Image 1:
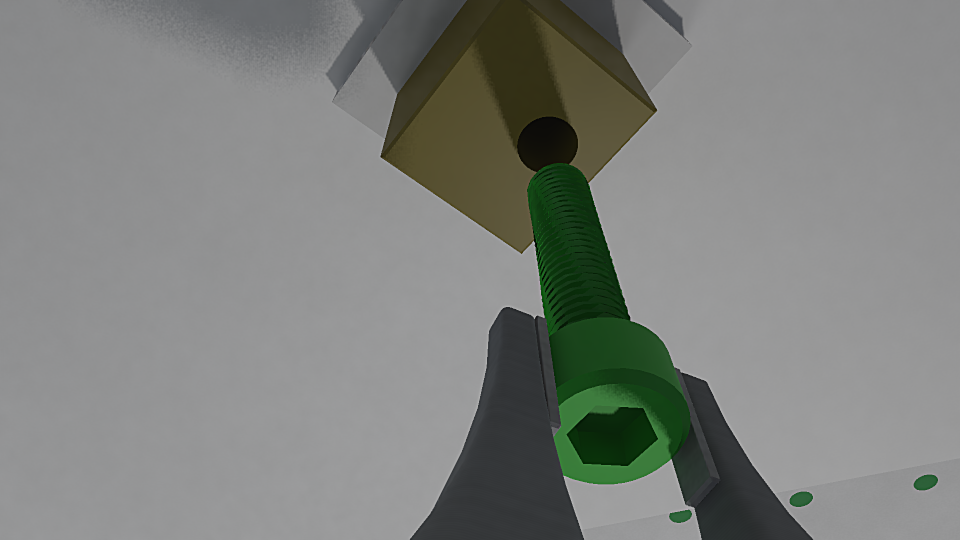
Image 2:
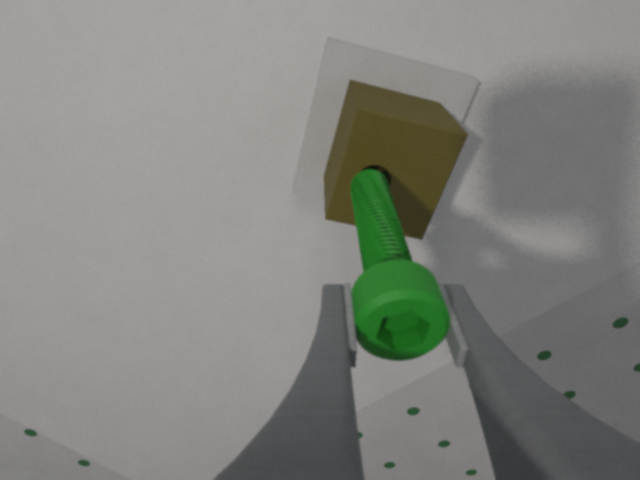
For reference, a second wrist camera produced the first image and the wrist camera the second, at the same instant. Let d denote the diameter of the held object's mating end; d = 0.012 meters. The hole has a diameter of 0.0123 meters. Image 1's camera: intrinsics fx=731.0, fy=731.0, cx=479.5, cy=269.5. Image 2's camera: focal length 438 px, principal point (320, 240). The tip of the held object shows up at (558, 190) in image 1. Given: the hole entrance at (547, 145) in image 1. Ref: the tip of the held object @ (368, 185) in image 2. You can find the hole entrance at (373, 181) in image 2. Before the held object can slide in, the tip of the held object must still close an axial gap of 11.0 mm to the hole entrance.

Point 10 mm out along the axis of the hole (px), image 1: (552, 166)

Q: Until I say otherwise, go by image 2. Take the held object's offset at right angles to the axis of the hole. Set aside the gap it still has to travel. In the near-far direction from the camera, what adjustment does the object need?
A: Move it farther from the camera.
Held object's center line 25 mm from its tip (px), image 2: (378, 225)
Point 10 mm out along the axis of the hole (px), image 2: (377, 194)
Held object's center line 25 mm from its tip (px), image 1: (573, 258)
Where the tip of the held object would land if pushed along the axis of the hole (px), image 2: (365, 171)

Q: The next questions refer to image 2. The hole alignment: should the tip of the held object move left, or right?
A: Right

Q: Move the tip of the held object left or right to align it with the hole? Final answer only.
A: Right
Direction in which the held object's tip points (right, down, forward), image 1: [-0.01, -0.53, 0.85]
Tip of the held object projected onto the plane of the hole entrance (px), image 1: (552, 166)
